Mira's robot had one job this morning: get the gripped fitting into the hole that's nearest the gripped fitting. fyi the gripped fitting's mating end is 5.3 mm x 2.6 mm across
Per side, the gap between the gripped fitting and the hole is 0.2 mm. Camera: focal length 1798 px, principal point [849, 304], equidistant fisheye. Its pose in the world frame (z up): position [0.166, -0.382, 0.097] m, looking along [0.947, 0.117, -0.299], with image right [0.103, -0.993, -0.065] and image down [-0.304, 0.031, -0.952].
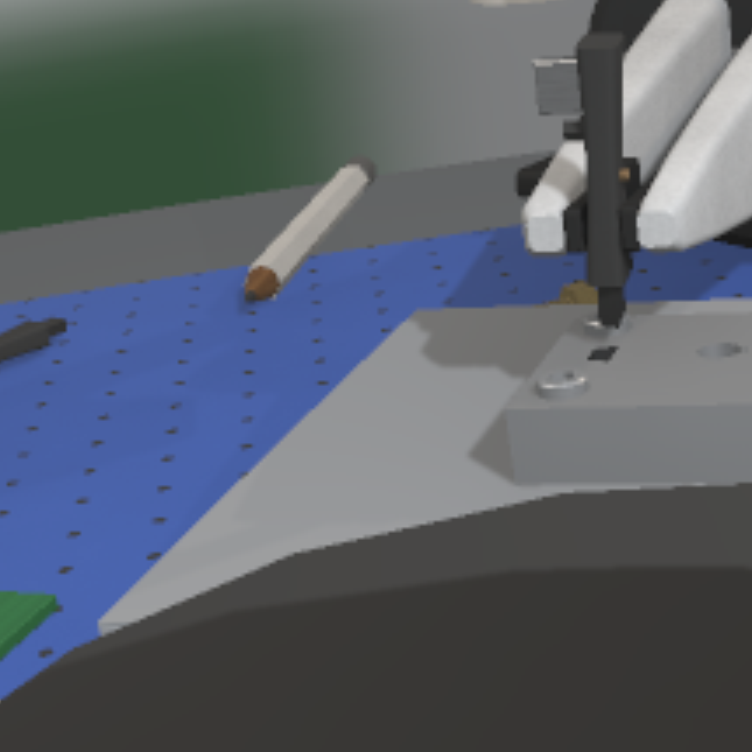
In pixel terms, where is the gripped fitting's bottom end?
[612, 320]
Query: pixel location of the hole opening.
[602, 353]
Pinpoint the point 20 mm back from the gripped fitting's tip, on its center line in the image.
[604, 166]
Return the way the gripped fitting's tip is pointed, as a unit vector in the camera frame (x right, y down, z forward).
[-0.01, 0.92, 0.39]
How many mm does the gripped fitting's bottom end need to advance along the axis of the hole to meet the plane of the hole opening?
3 mm
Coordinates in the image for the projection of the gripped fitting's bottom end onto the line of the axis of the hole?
[599, 330]
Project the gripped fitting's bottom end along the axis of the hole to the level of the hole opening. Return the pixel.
[614, 343]
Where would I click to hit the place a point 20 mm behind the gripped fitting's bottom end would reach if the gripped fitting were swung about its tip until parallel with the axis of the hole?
[595, 162]
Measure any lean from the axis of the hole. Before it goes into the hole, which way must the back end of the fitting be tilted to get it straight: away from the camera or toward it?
The back end must be tilted 6° away from the camera.
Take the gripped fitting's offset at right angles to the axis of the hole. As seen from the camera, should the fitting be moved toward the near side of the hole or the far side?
near
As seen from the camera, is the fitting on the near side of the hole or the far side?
far
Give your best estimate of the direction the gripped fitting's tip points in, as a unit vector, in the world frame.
[0.09, 0.08, -0.99]
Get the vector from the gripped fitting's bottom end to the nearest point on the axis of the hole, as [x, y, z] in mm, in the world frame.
[-3.8, 0.7, 0.0]
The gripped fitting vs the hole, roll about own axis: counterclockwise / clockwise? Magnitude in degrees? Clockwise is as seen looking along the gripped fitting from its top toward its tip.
Hard to tell from this view: probably between 22° clockwise and 16° counterclockwise. A closer look or another angle would help.
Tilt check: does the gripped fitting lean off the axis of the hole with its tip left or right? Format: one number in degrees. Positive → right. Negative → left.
-3
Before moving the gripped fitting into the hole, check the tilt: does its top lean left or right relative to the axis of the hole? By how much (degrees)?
3° right
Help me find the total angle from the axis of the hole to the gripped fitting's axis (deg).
7
